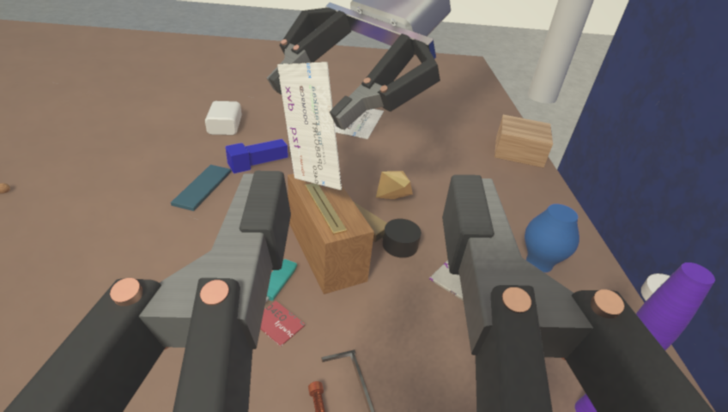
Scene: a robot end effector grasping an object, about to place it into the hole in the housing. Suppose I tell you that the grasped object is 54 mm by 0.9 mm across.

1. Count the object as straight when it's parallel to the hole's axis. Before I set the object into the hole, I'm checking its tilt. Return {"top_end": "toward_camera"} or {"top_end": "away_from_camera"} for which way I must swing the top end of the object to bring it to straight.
{"top_end": "toward_camera"}
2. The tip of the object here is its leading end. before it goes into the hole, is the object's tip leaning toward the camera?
yes
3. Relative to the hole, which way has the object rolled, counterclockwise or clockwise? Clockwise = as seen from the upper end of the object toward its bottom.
counterclockwise
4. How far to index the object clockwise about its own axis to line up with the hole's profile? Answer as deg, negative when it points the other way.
21
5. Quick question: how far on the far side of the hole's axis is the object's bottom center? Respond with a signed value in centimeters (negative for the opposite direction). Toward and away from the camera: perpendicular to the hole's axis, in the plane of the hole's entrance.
-0.21
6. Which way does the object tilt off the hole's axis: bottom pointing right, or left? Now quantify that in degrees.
8 degrees right
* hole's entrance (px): (324, 205)
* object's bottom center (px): (316, 183)
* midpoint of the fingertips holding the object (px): (303, 102)
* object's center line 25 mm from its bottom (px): (312, 151)
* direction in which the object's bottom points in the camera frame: [0.09, 0.93, 0.36]
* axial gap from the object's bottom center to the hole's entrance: 2.23 cm
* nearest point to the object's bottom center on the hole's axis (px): (325, 182)
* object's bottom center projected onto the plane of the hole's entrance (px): (316, 207)
